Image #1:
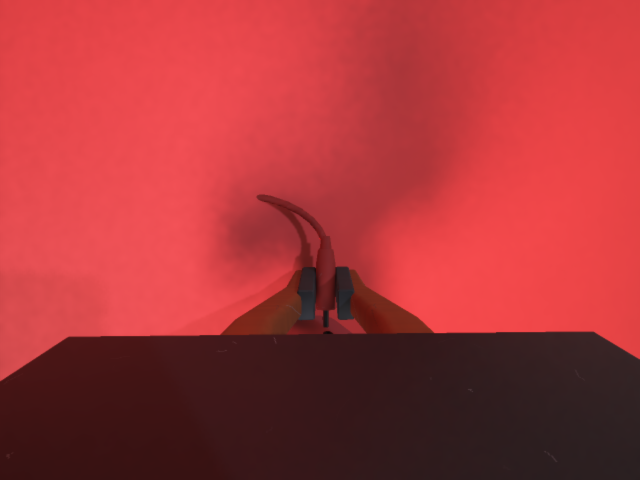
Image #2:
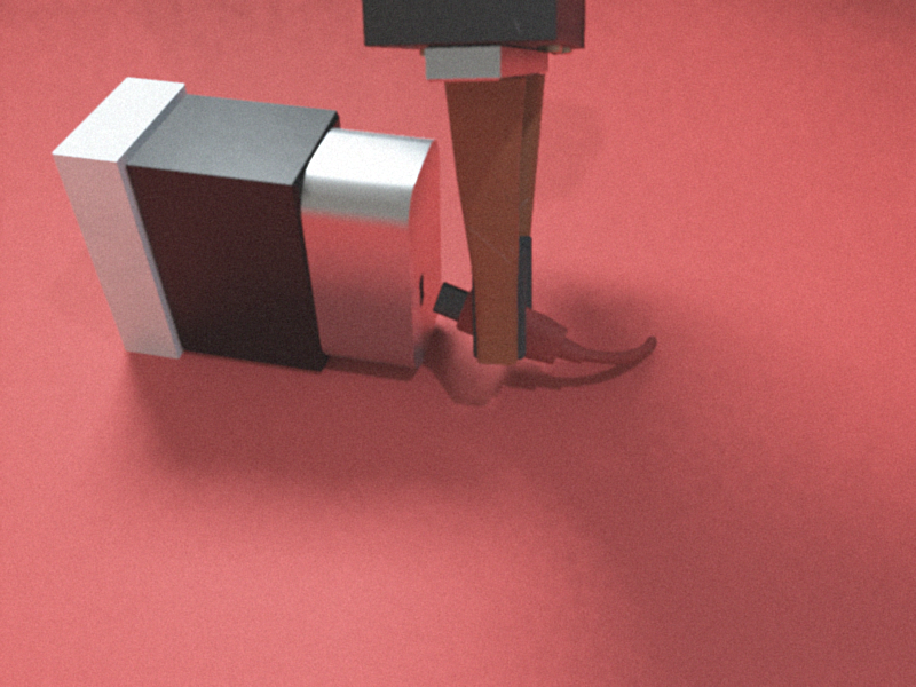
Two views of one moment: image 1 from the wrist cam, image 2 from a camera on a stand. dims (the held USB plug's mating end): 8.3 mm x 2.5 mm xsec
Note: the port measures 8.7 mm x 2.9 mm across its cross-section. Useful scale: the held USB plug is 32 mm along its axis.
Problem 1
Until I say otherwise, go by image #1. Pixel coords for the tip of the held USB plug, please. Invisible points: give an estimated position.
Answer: x=325, y=325

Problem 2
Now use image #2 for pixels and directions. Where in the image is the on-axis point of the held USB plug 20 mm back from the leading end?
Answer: x=513, y=327

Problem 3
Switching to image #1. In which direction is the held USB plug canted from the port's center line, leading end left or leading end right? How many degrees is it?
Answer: 0.5° left

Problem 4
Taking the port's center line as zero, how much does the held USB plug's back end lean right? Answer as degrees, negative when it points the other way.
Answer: +0.5

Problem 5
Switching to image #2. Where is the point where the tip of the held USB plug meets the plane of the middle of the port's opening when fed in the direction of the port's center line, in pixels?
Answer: x=422, y=294

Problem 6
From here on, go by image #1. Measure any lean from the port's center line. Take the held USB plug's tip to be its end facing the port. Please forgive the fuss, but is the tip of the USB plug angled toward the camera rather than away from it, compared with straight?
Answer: Yes

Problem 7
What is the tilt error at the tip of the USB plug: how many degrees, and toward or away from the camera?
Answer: 14.9° toward the camera

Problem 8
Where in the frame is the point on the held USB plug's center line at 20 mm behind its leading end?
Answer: x=325, y=278

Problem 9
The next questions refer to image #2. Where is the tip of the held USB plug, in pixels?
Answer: x=437, y=296

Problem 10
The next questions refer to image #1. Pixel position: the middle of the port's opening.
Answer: x=330, y=336

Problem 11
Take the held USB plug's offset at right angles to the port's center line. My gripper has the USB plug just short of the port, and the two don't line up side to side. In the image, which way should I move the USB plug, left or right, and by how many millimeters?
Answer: Right, 2.0 mm

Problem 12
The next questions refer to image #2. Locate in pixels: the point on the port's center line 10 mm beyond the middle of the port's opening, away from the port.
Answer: x=462, y=295

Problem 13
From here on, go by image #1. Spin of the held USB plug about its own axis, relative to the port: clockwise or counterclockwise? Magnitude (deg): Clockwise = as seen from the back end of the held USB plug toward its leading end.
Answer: 26.0° clockwise

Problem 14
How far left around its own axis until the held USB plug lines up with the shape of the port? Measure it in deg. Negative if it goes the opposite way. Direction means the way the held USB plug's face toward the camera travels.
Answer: -26.0

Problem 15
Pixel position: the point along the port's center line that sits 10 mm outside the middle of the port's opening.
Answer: x=330, y=313

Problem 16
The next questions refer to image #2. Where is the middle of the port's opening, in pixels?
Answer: x=421, y=290

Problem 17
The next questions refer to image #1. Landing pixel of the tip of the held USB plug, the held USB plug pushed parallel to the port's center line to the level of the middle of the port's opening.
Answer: x=325, y=334

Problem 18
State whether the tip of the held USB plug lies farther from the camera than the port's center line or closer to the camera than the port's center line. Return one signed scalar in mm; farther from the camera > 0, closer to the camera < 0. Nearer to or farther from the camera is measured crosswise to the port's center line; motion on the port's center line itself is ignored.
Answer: +1.5

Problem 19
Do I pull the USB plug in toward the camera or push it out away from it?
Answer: Pull it in toward the camera, 1.5 mm.

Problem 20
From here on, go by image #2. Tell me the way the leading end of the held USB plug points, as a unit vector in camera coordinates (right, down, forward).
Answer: [-0.92, -0.38, 0.07]
